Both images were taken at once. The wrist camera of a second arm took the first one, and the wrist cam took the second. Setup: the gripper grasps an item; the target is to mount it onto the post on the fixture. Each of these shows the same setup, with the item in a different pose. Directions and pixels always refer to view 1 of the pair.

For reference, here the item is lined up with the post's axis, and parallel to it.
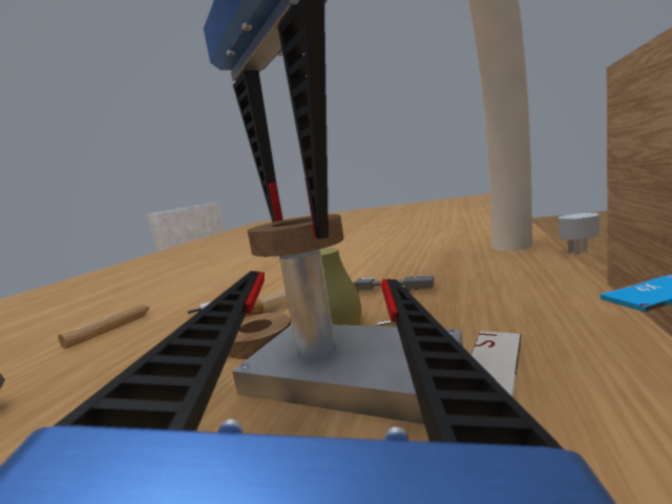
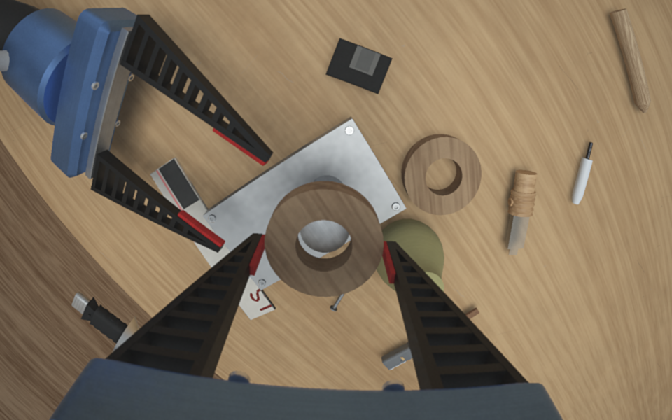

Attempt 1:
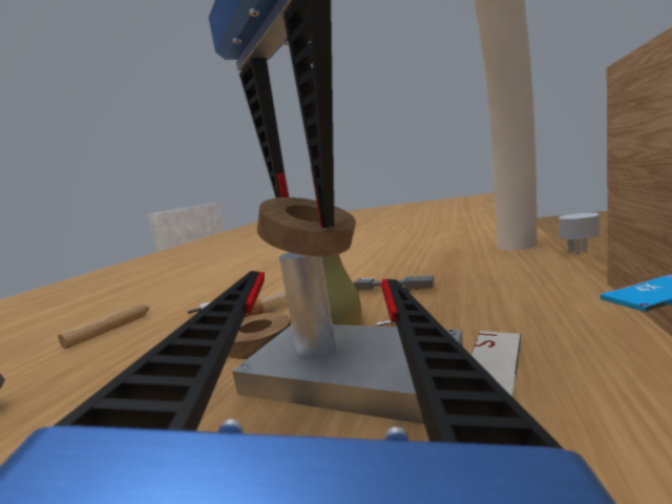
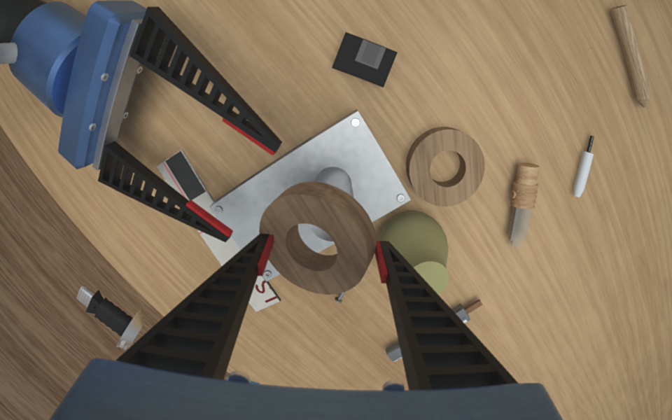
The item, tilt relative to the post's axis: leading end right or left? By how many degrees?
left, 17 degrees

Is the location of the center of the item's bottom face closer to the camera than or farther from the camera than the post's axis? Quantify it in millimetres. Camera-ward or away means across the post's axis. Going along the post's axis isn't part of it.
closer, 3.3 mm

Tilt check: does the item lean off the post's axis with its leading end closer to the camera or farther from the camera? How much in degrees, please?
farther, 16 degrees
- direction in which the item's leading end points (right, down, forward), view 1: [-0.18, 0.90, 0.40]

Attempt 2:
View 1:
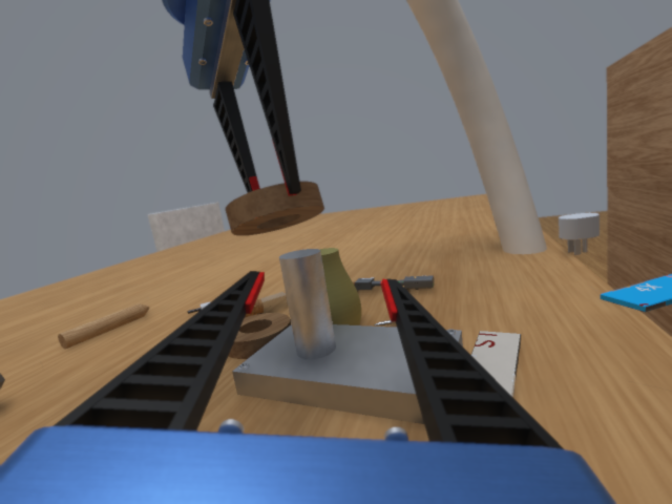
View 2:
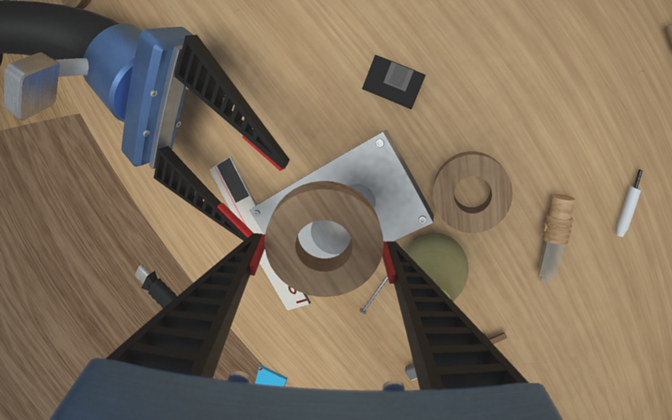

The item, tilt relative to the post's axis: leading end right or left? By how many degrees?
right, 6 degrees

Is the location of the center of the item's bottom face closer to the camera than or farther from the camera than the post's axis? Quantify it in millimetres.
closer, 1.1 mm

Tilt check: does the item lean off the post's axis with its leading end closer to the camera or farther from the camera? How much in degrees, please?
closer, 16 degrees
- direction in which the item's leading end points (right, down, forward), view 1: [0.28, 0.96, -0.06]

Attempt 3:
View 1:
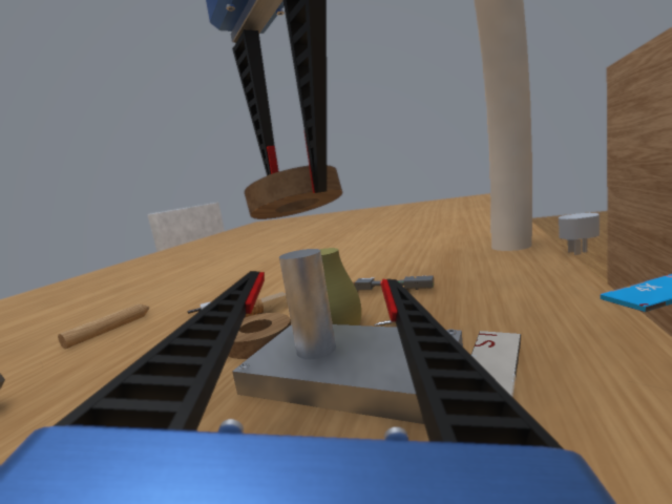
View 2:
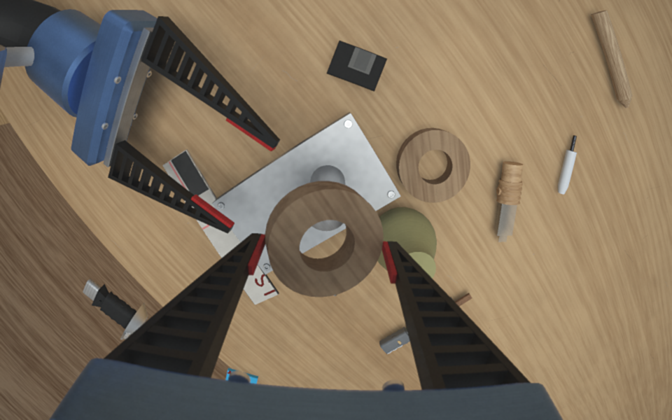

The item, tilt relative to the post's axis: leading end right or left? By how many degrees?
right, 5 degrees

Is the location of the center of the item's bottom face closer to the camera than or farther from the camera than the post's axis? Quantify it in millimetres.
closer, 0.6 mm

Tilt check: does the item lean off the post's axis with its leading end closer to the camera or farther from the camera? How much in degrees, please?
closer, 14 degrees
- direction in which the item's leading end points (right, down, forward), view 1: [0.26, 0.96, -0.05]

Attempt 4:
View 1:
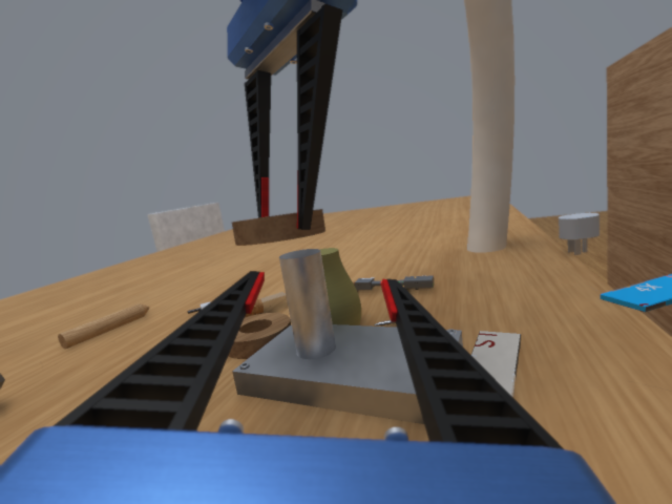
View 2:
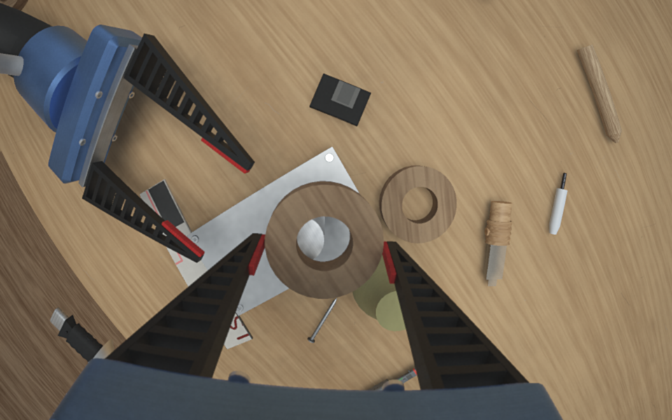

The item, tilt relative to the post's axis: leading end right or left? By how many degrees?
left, 1 degree

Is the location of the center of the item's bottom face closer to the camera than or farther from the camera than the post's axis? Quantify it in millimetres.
farther, 9.3 mm

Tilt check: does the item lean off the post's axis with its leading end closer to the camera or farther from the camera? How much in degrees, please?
closer, 4 degrees
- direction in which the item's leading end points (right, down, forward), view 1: [0.14, 0.98, 0.13]
